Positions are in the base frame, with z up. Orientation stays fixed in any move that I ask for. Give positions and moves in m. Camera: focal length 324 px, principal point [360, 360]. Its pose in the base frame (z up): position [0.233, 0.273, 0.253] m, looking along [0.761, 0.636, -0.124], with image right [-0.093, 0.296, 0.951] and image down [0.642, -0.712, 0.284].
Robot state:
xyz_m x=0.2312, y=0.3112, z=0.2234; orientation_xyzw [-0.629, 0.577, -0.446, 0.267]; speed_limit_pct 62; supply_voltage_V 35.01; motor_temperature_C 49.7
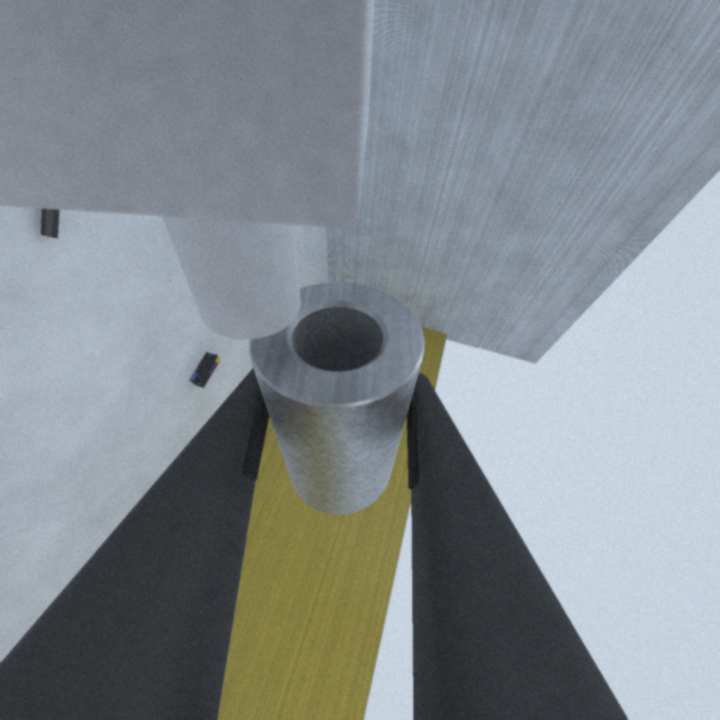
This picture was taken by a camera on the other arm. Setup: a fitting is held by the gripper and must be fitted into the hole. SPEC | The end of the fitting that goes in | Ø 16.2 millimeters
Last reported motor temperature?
49.7 C
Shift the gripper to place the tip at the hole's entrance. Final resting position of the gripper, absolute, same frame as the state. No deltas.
x=0.2356, y=0.3156, z=0.2373
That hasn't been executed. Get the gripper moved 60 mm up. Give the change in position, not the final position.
x=0.0000, y=0.0000, z=0.0600
